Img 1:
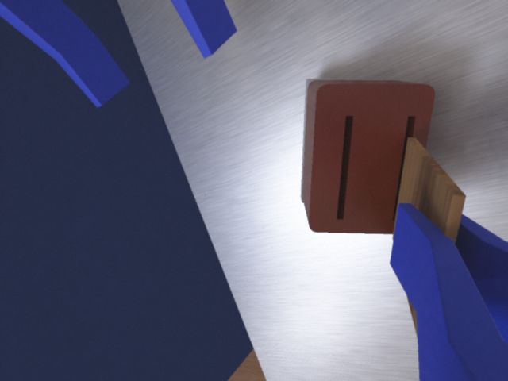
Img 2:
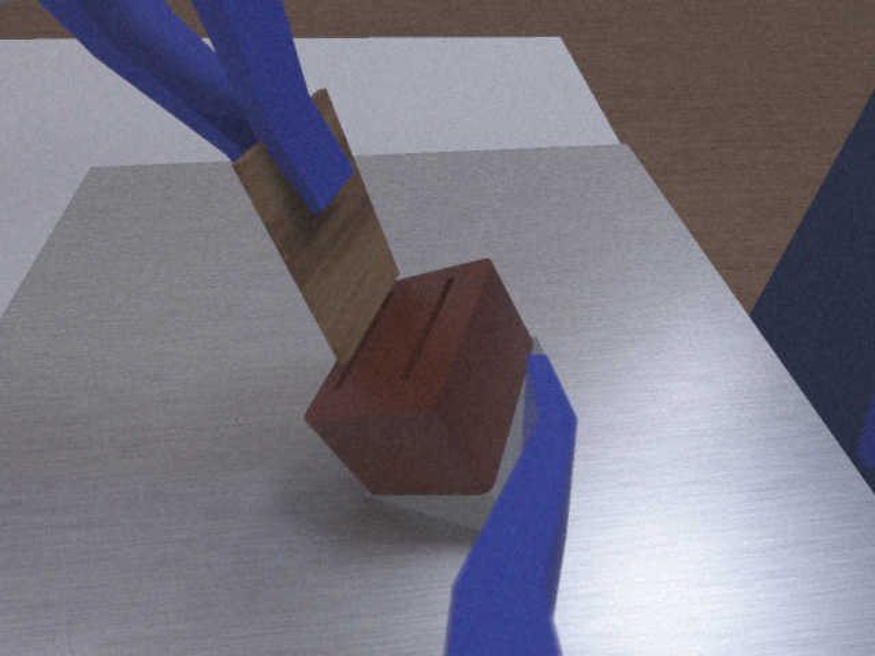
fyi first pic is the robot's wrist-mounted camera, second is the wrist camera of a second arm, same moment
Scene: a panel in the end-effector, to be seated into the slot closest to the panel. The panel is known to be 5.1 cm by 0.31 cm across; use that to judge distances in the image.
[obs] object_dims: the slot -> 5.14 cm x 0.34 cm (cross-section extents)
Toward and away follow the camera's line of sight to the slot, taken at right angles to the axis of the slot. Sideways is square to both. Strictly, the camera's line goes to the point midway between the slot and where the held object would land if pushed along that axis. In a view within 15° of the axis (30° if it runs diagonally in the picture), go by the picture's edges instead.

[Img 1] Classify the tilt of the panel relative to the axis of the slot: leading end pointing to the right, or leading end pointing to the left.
Right
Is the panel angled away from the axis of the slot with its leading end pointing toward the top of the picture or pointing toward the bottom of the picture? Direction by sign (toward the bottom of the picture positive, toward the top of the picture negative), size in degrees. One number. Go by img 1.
0
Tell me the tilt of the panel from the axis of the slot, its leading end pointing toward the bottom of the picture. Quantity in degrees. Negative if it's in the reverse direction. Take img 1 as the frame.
0
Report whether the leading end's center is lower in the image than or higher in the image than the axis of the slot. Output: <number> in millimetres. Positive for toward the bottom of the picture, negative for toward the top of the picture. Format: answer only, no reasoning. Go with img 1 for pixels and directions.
+8.9
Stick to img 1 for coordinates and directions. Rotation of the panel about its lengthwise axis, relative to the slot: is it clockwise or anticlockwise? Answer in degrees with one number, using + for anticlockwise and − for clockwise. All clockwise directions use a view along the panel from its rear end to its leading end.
0
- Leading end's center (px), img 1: (403, 190)
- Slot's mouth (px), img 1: (403, 171)
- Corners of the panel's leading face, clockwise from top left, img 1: (407, 137), (415, 137), (398, 238), (392, 237)
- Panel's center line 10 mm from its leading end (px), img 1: (406, 198)
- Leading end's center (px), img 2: (372, 315)
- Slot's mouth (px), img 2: (366, 336)
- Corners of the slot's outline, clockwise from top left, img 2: (388, 292), (395, 290), (340, 388), (332, 389)
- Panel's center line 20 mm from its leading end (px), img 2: (352, 272)
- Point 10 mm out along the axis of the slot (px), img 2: (351, 316)
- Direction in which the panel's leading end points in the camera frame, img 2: [0.28, 0.74, 0.61]
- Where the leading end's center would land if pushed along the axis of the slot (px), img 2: (375, 320)
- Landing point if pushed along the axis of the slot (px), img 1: (401, 188)
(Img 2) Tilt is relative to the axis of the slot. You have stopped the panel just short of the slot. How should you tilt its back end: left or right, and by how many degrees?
Left, 8°
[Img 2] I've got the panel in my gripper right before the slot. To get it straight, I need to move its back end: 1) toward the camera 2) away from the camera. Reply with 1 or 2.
2
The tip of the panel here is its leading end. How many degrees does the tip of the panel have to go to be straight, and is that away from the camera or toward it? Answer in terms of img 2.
8°, toward the camera
